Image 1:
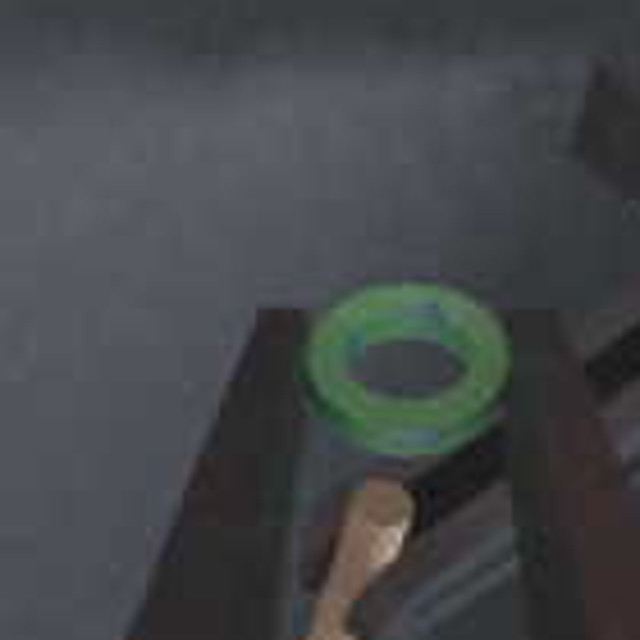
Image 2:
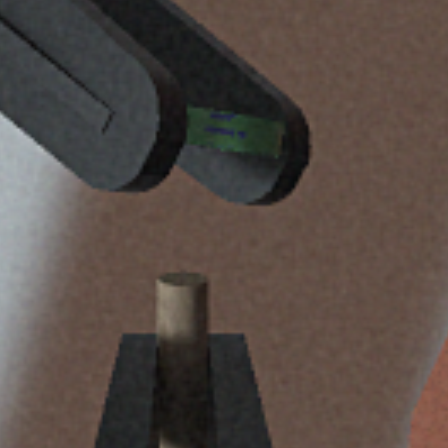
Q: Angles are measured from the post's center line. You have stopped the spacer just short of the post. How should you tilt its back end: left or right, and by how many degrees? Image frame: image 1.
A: Right, 12°
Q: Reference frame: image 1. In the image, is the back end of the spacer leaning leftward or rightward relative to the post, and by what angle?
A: Leftward, 12°
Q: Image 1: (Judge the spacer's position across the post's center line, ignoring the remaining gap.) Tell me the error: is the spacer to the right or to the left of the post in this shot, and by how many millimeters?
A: To the left, 1.6 millimeters
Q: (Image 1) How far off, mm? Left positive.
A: 1.6 mm
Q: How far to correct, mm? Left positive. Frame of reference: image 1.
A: -1.6 mm
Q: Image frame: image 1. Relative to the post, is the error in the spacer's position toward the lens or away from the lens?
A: Away from the lens
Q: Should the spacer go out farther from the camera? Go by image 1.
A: No
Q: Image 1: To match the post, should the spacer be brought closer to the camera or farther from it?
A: Closer
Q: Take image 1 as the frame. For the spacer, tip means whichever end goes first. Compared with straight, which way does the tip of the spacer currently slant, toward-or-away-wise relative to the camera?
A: Away from the camera
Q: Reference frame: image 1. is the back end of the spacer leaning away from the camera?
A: no
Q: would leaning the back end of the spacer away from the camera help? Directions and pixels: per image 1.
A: yes
